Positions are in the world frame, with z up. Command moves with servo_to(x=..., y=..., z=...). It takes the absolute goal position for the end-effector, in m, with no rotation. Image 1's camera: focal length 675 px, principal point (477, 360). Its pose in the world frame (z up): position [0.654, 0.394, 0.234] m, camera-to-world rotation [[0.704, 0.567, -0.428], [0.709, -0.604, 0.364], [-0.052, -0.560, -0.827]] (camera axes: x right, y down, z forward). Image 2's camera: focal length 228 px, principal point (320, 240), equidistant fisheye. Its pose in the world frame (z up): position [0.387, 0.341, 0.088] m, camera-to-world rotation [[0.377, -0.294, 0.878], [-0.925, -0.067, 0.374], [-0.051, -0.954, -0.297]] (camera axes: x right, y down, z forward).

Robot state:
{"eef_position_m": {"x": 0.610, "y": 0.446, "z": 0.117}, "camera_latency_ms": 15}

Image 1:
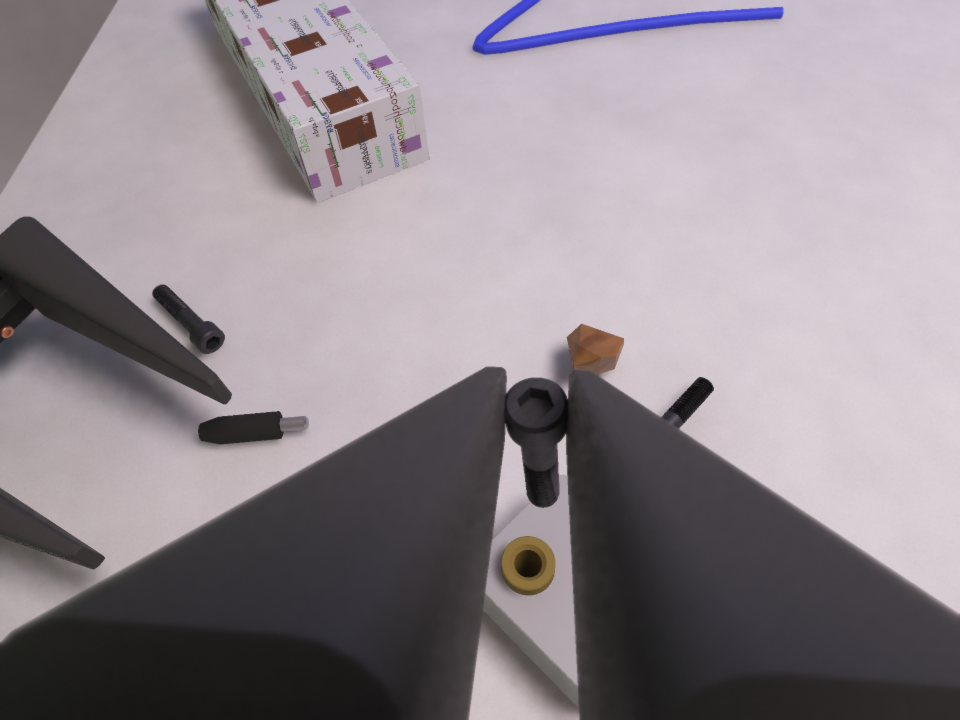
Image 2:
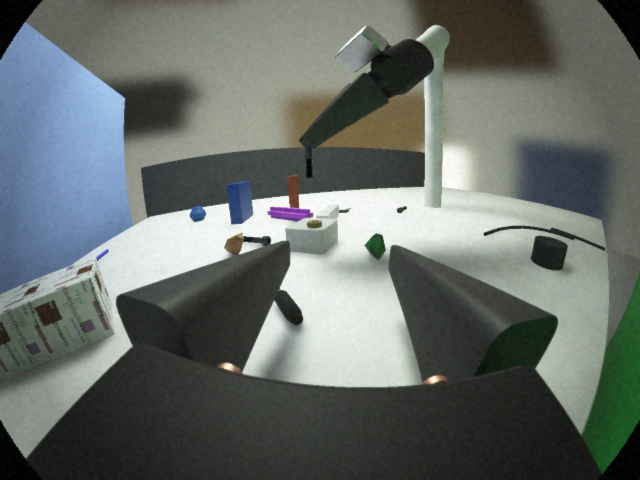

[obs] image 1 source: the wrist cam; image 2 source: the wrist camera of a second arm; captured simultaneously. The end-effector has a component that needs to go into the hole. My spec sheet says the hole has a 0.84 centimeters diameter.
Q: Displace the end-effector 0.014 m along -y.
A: servo_to(x=0.610, y=0.432, z=0.117)
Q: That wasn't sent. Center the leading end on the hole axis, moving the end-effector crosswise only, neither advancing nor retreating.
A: servo_to(x=0.609, y=0.443, z=0.117)
